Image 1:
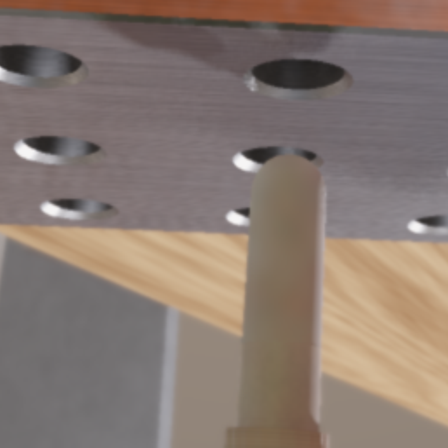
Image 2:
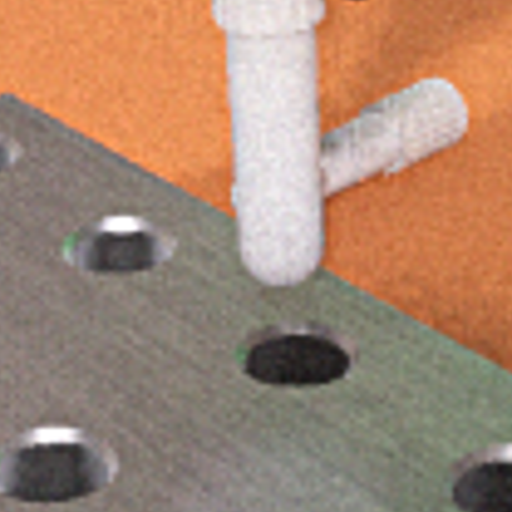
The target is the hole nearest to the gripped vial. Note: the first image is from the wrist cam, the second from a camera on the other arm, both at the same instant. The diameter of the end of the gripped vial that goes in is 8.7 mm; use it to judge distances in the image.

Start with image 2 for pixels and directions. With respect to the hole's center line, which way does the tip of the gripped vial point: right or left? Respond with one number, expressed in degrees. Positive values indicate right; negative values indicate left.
+2.2

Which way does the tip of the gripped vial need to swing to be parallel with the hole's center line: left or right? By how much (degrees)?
2.2° left

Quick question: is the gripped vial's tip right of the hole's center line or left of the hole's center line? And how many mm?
1 mm left
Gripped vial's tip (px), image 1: [290, 156]
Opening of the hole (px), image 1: [298, 80]
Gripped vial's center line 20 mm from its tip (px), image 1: [281, 335]
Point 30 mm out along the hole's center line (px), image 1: [294, 341]
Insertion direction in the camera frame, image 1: [0.02, -0.87, 0.48]
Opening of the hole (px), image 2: [297, 353]
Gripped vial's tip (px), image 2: [283, 280]
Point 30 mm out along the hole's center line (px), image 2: [296, 94]
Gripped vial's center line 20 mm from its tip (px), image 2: [274, 104]
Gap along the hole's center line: 9 mm
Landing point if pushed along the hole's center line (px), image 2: [284, 355]
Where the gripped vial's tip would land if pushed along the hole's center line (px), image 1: [291, 84]
